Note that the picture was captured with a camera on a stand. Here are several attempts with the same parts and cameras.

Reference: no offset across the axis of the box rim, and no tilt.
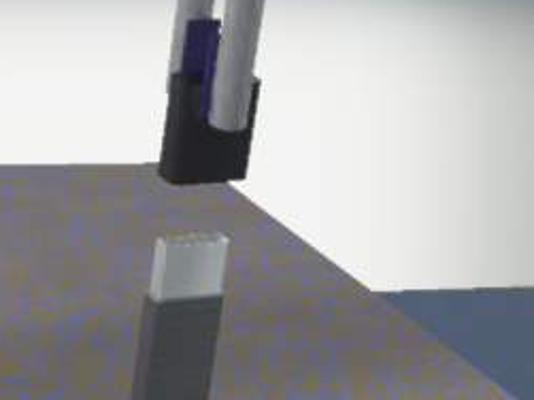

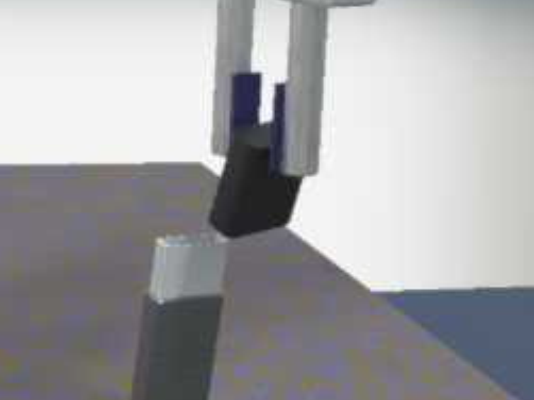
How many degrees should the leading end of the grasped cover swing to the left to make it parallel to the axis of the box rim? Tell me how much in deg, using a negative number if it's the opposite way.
-6

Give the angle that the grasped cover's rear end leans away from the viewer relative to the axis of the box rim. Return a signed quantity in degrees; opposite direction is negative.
-9

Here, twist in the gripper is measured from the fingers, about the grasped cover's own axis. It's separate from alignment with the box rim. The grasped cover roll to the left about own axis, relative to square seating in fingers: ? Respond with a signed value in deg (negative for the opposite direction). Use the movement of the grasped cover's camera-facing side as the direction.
+1

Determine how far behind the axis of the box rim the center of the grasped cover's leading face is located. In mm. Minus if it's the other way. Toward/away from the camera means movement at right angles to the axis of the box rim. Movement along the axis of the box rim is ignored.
-3.4
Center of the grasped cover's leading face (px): x=249, y=221
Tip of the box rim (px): x=192, y=240

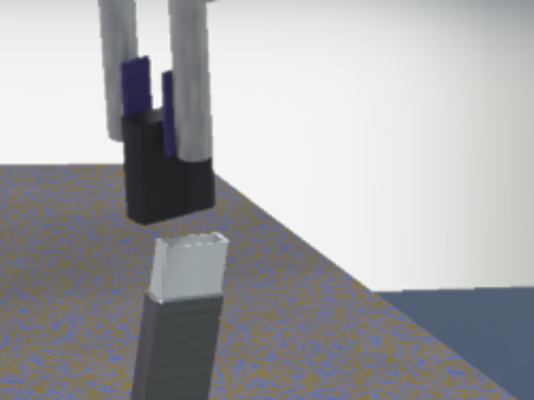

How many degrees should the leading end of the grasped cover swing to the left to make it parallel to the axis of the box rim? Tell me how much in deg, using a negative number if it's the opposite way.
+11

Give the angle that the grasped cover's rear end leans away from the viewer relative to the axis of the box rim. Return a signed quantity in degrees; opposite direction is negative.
0

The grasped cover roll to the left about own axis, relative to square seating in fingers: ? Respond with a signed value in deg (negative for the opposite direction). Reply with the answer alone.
+15

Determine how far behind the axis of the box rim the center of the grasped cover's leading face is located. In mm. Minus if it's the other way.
+2.4
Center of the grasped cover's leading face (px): x=171, y=211
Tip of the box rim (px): x=192, y=240

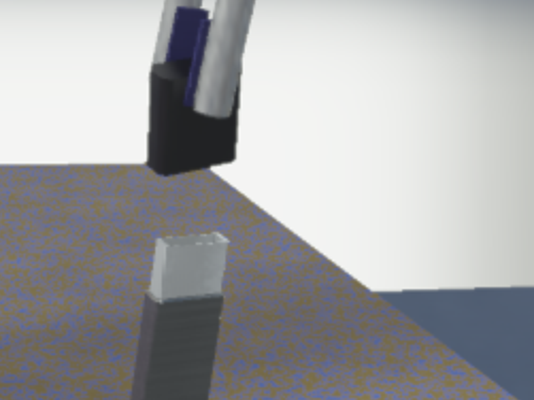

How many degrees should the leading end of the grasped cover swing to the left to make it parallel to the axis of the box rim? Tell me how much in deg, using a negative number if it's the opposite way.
+5

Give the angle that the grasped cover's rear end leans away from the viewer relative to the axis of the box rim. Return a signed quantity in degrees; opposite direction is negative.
-7

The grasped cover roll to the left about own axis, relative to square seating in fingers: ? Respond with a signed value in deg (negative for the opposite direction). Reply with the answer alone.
+1

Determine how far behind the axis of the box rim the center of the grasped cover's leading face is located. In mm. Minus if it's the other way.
+2.7
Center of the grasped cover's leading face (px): x=191, y=161
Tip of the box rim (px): x=192, y=240

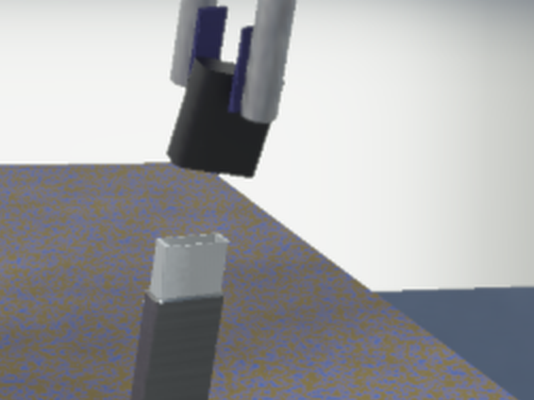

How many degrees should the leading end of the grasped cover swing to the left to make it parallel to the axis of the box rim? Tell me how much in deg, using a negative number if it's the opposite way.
-9

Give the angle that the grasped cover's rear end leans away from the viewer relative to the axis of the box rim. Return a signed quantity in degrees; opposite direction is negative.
+1

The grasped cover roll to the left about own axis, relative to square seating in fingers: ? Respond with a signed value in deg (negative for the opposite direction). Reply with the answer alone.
+23

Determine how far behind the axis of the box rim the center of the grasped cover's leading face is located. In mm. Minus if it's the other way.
+0.8
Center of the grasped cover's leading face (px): x=210, y=166
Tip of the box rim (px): x=192, y=240

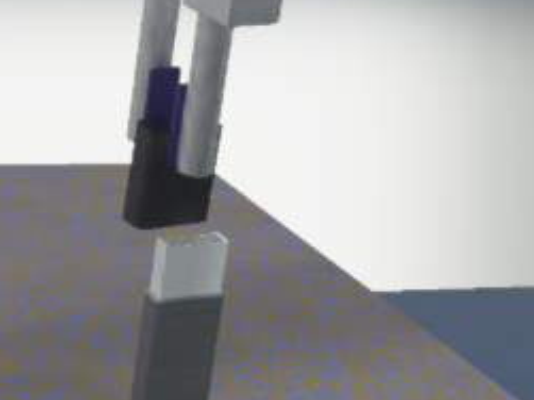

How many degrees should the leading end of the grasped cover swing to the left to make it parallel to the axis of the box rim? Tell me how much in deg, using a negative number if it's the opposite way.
-1

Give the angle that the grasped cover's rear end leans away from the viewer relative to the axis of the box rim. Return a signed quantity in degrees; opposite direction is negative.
0

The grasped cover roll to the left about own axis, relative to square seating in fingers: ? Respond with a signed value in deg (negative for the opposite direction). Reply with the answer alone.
0

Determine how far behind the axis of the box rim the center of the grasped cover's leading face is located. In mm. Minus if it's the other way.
+9.7
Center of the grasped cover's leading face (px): x=164, y=218
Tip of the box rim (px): x=192, y=240

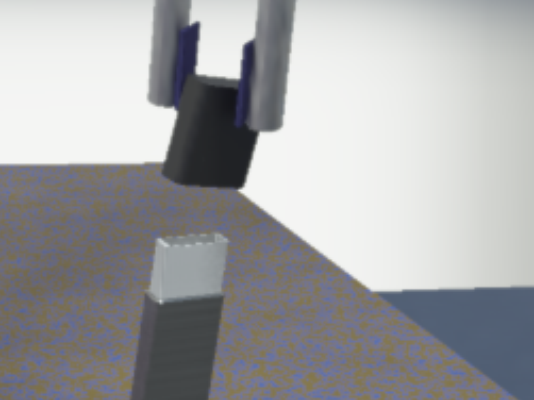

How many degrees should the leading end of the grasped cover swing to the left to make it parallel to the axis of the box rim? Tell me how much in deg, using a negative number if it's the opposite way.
-7

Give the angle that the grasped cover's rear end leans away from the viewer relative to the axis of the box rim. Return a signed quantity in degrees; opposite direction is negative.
+6

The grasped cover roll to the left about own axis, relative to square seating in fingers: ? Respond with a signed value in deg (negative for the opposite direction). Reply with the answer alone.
+29

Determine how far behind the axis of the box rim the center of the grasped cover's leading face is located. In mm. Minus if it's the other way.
+3.9
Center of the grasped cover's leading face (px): x=203, y=180
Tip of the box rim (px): x=192, y=240

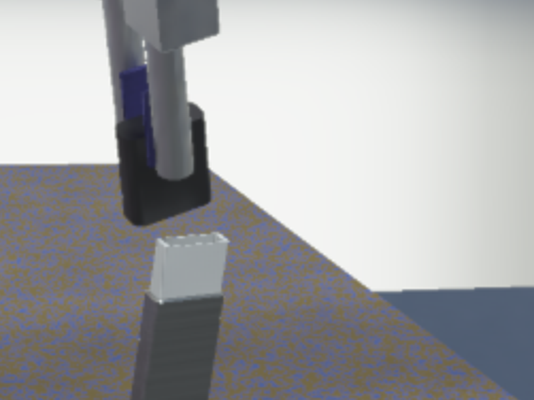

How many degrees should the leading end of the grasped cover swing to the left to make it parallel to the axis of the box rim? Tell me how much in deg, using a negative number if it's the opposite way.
+11

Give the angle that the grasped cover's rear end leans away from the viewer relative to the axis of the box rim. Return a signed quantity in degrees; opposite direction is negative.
-13

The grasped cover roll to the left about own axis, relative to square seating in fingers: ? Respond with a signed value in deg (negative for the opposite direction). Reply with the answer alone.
+1

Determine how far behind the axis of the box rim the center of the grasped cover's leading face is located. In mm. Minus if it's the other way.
+13.0
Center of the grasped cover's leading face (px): x=168, y=206
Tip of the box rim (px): x=192, y=240
